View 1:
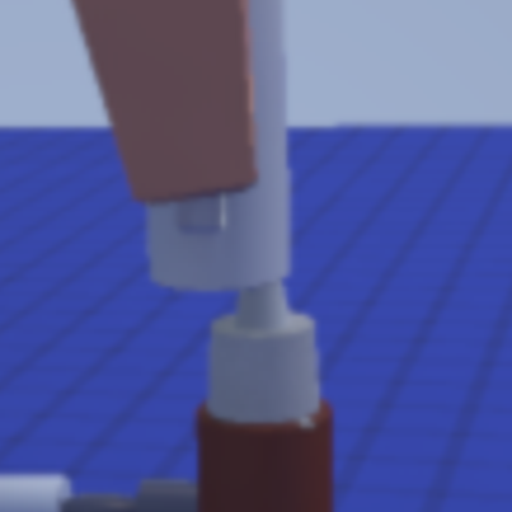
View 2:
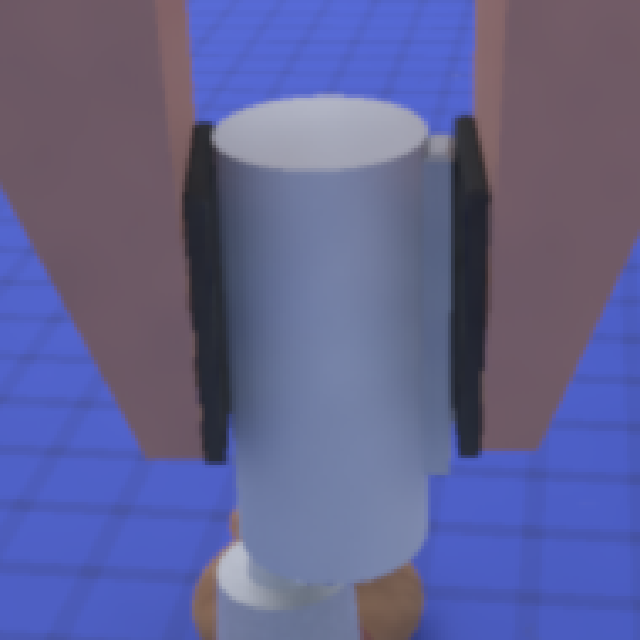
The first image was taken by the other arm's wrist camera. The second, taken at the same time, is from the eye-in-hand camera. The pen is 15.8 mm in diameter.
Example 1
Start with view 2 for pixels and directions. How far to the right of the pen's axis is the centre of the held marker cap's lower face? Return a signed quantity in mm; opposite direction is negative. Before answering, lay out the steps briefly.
Bottom at (333, 529), pen at (279, 504)
Gap along the axis ≈ 0.3 mm
Pushed straight on, it lands at (333, 532)
Its miss has a component of 52.1 px right
Scale that way ≈ 9.81 px/mm
Offset = 52.1 / 9.81 = 5.3 mm
Answer: +5.3
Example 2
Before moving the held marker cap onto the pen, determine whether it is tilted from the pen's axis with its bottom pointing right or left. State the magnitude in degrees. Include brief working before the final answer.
Bottom at (333, 529)
30 mm back along its center line: (324, 258)
If it were straight, that would be at (319, 257)
The difference has a component of 4.5 px right
At about 10.96 px/mm, that's 4.5 / 10.96 = 0.4 mm
Its rear end leans asin(0.4 / 30) = 1° that way, so its bottom points left
Answer: Left, 1°
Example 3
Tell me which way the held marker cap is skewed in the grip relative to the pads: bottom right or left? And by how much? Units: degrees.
0°
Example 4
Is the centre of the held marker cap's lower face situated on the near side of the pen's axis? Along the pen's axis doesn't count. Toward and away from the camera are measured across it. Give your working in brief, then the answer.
View 2: bottom at (333, 529), pen at (279, 504)
View 1: bottom at (219, 275), pen at (261, 267)
Let g be the gap along the axis, d the offset away from view 2's camera, and s the offset to the right in view 2
s ≈ 5.3 mm
In view 2 it looks -2.9 mm out along the axis: 0.83 g + 0.55 d - 0.01 s = -2.9
In view 1 it looks -5.6 mm across the axis (right is positive): 1.0 d - 0.01 s = -5.6
Solving: g = 0.2 mm, d = -5.5 mm
Answer: Yes
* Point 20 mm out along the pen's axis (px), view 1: (258, 120)
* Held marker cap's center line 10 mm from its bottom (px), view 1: (217, 201)
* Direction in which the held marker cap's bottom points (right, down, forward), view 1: [0.06, 0.94, 0.34]
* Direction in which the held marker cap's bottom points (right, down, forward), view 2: [0.02, 0.89, 0.45]
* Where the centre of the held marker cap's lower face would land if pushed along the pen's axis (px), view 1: (219, 277)
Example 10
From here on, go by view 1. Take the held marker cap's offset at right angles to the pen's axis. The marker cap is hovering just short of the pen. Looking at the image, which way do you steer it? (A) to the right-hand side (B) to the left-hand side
A
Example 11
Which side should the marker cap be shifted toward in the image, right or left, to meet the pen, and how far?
Right, 5.6 mm
